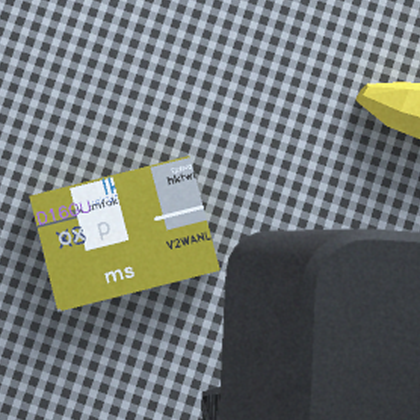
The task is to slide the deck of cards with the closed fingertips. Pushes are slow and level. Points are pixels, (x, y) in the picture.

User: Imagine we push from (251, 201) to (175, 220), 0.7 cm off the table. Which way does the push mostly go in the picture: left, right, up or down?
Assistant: left

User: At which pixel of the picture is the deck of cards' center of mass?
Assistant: (122, 233)

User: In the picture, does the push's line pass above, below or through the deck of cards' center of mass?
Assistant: Through it

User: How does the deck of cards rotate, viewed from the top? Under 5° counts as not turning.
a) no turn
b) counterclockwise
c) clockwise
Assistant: a
